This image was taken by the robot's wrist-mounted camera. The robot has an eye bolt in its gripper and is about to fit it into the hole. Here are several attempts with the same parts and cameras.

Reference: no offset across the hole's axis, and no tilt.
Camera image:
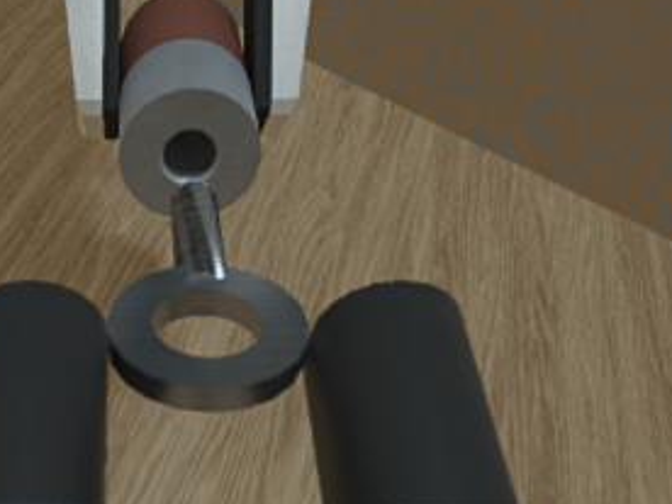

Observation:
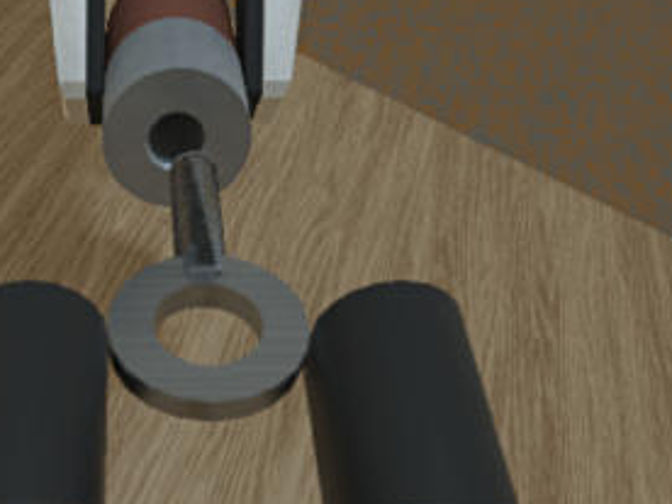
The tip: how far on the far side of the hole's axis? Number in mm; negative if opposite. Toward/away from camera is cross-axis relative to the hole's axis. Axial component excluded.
0
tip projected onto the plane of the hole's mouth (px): [190, 143]
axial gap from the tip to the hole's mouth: 6 mm

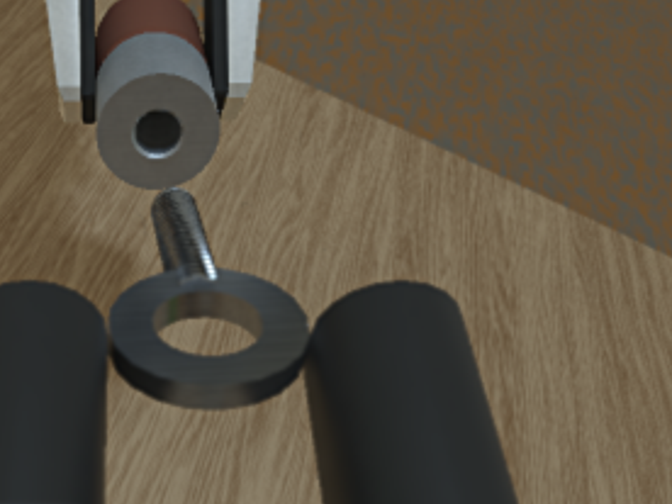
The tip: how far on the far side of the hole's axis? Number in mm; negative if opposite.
-4
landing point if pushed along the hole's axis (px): [159, 100]
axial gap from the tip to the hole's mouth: 26 mm

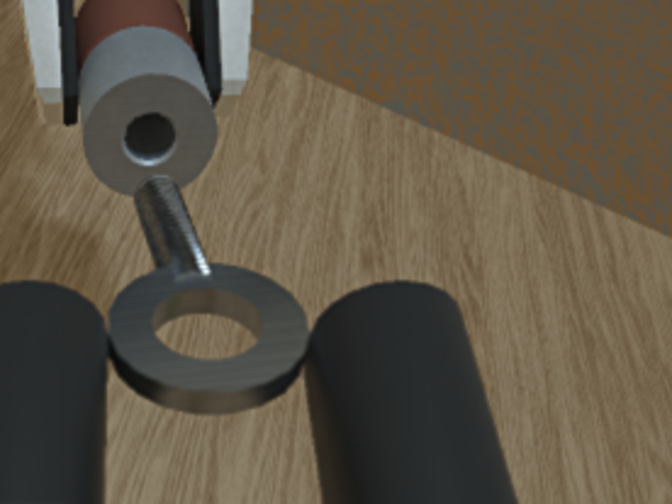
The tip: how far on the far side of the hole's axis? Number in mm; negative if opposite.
-3
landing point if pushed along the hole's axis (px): [141, 120]
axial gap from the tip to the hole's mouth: 16 mm

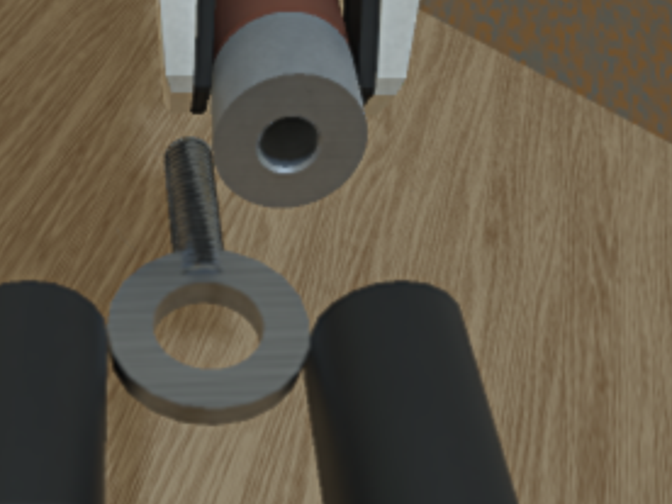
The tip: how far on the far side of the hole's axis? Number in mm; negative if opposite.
-3
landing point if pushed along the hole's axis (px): [187, 128]
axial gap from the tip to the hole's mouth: 5 mm

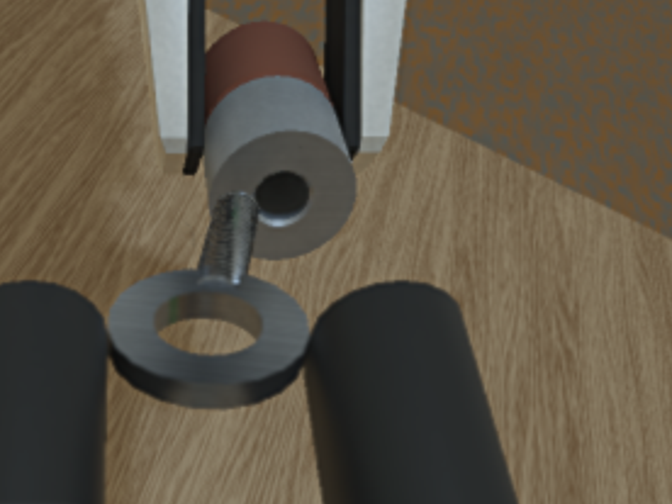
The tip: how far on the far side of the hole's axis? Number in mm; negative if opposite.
-2
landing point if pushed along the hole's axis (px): [233, 191]
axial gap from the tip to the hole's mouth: 4 mm

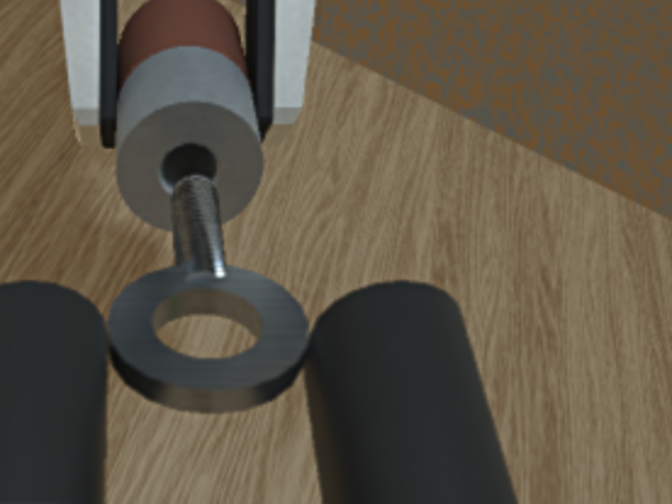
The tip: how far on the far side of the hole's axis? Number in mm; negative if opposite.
0
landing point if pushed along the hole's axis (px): [192, 172]
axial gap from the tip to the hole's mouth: 5 mm

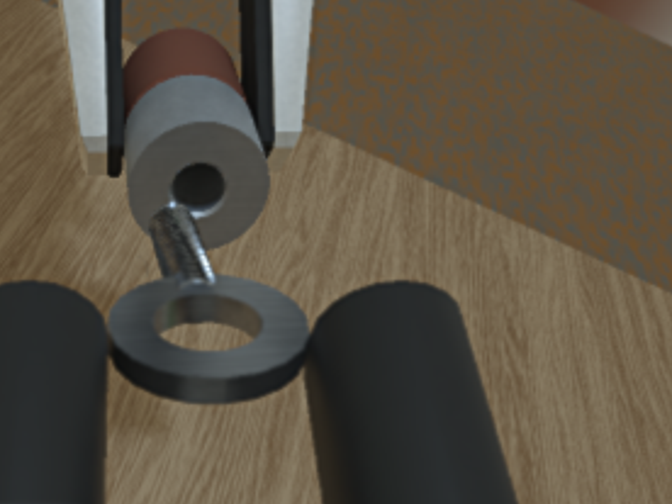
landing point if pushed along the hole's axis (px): [166, 193]
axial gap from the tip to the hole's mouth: 7 mm
